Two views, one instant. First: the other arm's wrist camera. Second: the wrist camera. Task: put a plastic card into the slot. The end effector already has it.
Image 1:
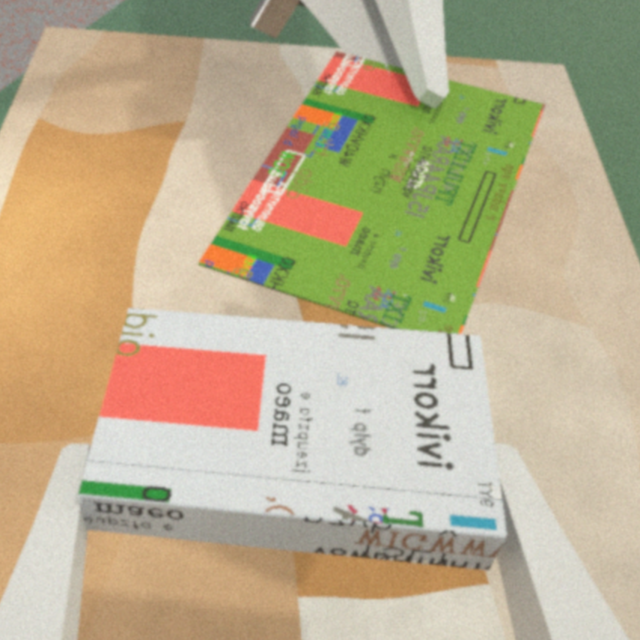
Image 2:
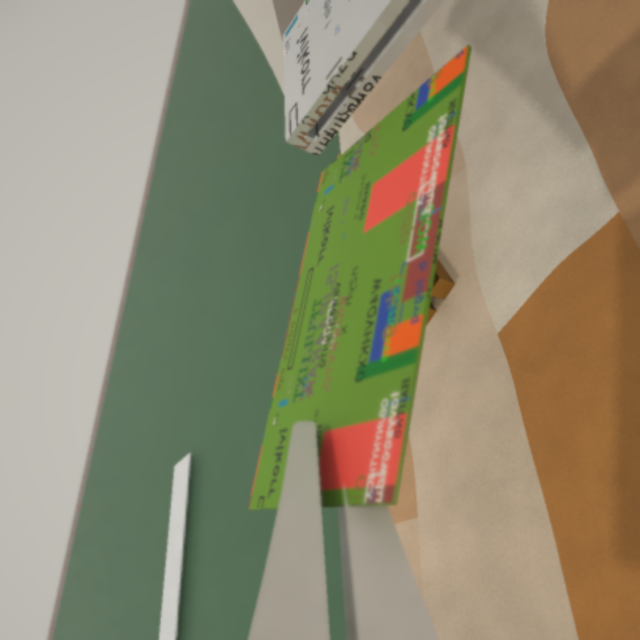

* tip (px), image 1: (322, 305)
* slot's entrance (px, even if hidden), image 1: (299, 341)
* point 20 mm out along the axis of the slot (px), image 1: (304, 271)
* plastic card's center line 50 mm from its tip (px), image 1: (395, 160)
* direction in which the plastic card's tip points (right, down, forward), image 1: [-0.41, 0.75, -0.52]
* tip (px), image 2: (385, 118)
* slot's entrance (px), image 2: (377, 52)
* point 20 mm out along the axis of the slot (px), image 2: (385, 114)
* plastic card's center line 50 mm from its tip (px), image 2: (344, 329)
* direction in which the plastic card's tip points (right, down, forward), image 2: [0.21, -0.94, 0.27]
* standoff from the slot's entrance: 14.7 mm
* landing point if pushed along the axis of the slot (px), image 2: (379, 73)
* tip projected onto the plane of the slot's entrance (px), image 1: (319, 357)
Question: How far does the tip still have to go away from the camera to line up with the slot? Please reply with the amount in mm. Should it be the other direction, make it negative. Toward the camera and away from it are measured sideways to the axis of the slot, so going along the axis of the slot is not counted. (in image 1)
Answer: -3.9
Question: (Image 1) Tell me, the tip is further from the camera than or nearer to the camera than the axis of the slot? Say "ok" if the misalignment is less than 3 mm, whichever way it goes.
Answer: further
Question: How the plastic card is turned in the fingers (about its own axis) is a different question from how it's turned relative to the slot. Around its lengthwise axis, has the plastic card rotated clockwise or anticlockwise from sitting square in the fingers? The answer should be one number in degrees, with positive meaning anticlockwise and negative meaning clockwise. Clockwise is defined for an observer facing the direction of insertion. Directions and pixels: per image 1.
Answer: -25
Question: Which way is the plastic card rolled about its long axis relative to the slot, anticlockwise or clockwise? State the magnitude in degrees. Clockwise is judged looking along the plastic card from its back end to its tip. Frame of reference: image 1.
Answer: anticlockwise, 2°
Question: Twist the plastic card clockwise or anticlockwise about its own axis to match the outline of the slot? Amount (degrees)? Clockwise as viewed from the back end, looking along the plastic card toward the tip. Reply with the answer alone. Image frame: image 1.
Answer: clockwise, 2°
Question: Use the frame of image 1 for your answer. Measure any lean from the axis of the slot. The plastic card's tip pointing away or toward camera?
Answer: away
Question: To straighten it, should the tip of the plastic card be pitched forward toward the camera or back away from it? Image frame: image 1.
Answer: The tip should be pitched forward toward the camera.
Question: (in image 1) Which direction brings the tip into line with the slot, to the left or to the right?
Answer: left
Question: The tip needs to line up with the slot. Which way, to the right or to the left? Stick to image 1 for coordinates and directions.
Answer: left
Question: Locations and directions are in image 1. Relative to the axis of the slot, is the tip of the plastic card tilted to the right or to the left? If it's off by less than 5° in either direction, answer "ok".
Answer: left
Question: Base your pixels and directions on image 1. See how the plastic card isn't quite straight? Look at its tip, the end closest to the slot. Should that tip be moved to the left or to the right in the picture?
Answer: Right
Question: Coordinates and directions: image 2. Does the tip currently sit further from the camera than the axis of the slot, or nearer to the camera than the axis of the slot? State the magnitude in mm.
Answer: further, 5.5 mm
